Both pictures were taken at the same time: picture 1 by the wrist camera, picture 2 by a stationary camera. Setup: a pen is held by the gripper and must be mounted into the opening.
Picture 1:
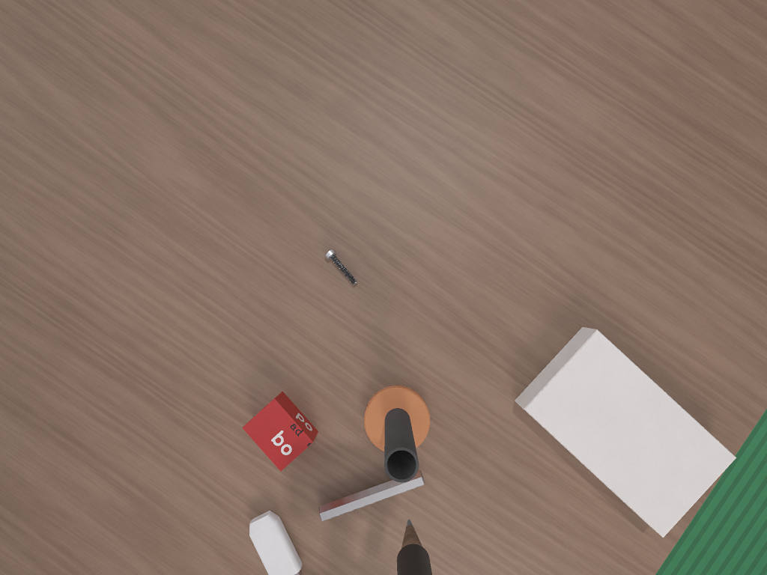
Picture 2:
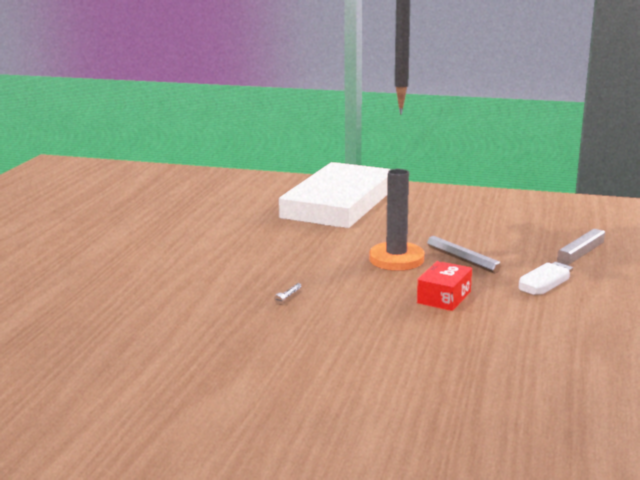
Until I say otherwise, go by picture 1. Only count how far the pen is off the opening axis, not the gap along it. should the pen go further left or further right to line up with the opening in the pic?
further left
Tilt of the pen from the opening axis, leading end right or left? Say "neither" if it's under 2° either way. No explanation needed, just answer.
neither
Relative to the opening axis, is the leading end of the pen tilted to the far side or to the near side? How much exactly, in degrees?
0°
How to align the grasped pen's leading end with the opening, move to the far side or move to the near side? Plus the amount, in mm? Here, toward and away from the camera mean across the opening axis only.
Near side, 1.5 mm
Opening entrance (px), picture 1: [401, 464]
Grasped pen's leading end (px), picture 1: [409, 520]
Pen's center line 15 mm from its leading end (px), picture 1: [412, 548]
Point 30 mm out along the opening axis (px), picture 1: [404, 499]
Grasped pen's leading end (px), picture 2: [400, 115]
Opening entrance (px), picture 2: [398, 171]
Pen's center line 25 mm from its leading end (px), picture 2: [401, 79]
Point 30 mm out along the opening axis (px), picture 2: [399, 130]
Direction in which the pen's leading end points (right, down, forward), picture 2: [0.01, 0.93, 0.37]
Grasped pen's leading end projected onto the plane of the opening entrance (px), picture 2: [399, 171]
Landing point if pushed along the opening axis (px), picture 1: [403, 468]
